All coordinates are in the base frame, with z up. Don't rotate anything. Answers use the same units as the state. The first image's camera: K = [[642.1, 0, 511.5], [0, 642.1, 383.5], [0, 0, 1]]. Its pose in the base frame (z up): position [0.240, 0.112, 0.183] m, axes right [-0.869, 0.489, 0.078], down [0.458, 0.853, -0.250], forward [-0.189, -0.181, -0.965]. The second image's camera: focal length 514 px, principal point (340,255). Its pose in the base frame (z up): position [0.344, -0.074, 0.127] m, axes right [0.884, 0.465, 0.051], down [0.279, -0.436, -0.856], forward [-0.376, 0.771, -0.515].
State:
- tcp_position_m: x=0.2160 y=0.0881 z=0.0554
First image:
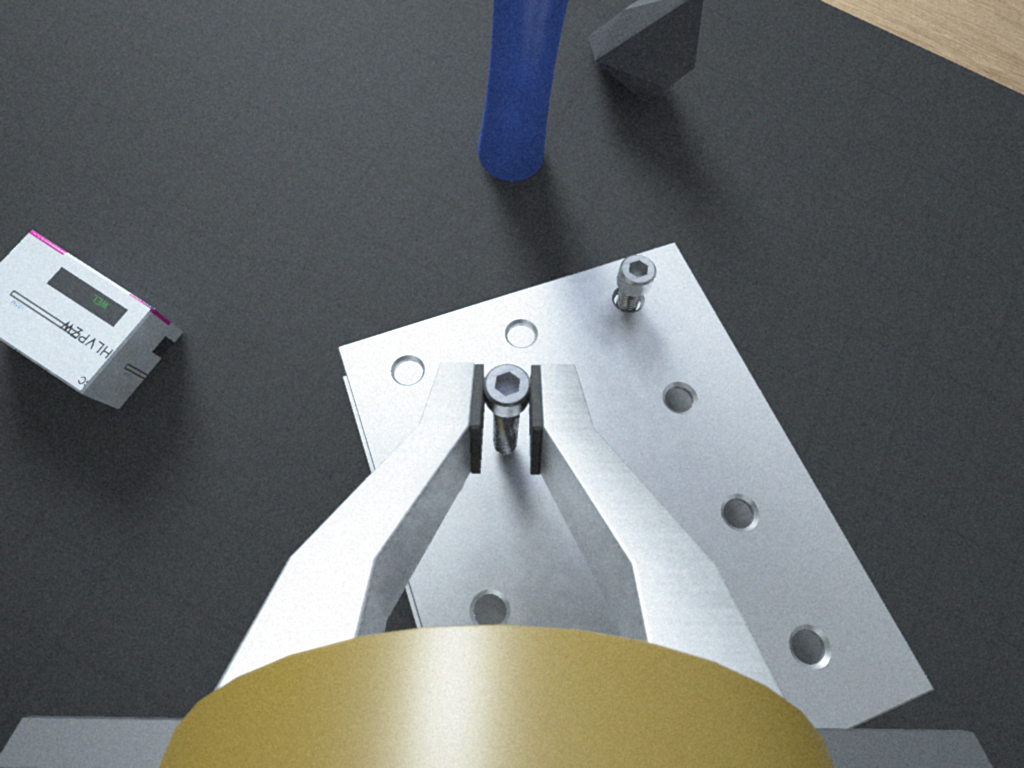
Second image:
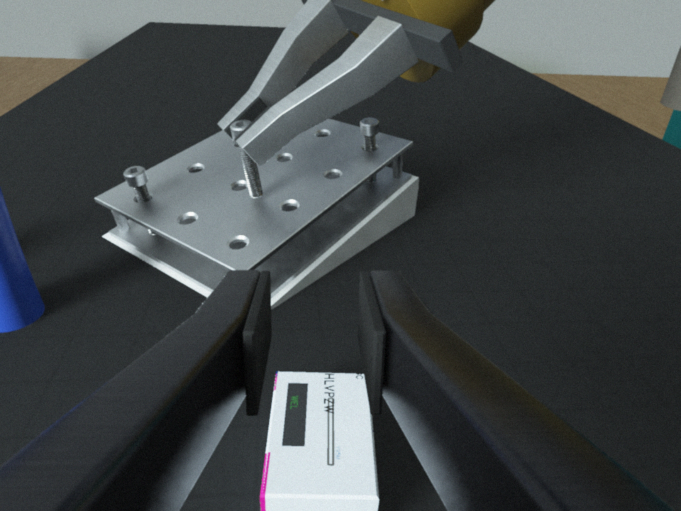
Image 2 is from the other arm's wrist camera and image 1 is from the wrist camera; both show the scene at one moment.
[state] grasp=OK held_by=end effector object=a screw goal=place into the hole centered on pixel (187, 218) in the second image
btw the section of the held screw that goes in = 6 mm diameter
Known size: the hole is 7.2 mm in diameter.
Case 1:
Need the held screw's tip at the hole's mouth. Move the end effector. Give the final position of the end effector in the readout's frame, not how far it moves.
x=0.1971 y=0.0641 z=0.0486
